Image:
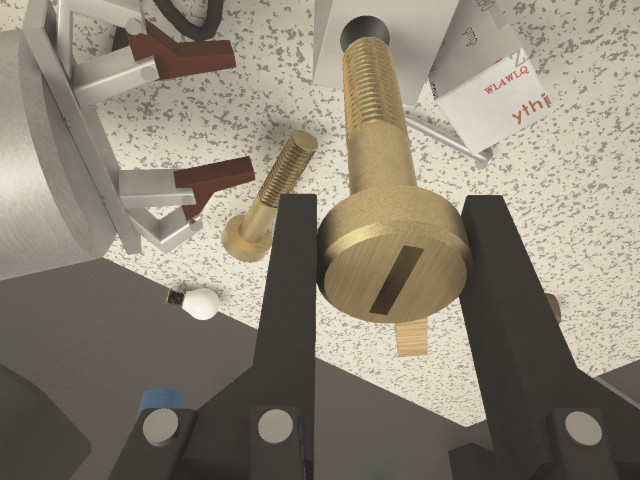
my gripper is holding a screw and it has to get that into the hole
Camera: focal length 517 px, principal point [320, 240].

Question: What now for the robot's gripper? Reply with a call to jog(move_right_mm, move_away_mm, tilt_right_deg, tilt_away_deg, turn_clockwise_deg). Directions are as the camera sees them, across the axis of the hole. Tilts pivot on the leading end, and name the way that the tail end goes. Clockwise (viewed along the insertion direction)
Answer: jog(0.0, -0.1, 0, 0, 0)
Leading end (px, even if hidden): [367, 60]
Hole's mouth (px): [364, 40]
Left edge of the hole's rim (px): [340, 44]
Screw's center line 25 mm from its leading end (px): [372, 103]
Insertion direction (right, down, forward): [0.00, -0.72, 0.69]
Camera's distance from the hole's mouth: 18.4 cm
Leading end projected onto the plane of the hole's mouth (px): [364, 40]
